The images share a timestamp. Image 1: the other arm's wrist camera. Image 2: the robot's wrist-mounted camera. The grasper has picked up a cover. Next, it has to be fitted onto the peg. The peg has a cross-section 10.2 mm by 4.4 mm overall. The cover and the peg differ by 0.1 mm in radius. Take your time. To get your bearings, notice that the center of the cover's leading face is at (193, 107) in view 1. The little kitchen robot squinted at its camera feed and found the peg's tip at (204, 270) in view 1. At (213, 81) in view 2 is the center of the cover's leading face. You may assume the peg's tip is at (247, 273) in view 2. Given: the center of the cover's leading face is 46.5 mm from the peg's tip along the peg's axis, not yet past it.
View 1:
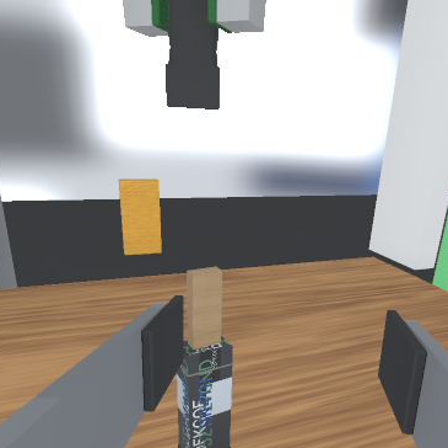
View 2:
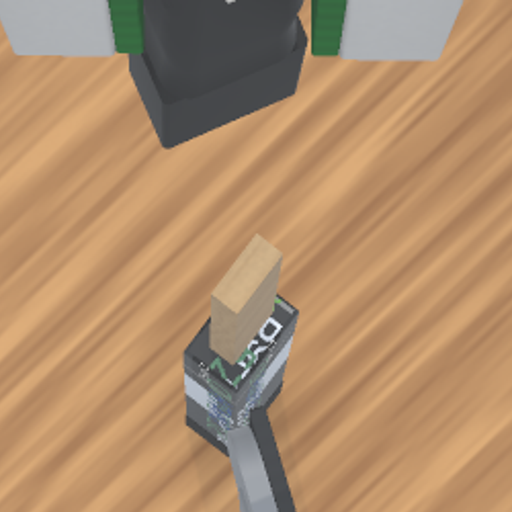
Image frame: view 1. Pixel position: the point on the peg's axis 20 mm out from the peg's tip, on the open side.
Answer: (204, 206)

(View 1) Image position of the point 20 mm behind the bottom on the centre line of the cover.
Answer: (193, 23)

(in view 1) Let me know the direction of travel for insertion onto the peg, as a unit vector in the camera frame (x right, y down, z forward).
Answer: [-0.05, 0.92, 0.38]

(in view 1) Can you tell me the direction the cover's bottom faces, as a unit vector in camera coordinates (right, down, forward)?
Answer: [-0.06, 0.90, 0.43]

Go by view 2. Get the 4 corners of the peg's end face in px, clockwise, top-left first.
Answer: (256, 233), (283, 253), (237, 314), (210, 293)

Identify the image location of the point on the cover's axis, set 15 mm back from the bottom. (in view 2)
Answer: (219, 2)

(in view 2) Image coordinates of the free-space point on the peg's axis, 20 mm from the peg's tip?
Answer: (252, 216)

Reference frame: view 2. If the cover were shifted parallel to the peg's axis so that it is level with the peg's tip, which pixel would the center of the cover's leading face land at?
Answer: (210, 252)

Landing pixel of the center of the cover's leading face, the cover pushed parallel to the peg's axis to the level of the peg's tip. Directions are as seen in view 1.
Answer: (195, 265)

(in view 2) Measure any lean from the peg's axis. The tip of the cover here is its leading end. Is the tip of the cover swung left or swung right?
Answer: It's swung left.

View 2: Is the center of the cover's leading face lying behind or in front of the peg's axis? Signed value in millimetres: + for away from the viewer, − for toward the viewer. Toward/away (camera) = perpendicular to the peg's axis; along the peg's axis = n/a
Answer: 2.4

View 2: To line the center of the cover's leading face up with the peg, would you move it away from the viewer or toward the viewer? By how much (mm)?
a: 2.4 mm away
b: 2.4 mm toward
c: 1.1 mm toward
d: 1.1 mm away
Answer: b

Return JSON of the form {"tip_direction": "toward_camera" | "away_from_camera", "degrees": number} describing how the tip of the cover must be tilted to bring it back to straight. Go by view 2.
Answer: {"tip_direction": "toward_camera", "degrees": 3}

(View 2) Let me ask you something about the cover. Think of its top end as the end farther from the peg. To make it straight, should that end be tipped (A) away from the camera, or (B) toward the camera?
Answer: A

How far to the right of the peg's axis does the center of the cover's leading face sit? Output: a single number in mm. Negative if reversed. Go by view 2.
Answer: -5.0

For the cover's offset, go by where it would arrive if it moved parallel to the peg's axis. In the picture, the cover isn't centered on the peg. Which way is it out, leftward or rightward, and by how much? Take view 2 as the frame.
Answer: Leftward, 5.0 mm

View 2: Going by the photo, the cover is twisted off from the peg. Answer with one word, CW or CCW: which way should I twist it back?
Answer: CCW

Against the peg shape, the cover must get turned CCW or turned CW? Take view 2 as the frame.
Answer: CCW

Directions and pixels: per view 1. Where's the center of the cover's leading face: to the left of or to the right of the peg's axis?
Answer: Left
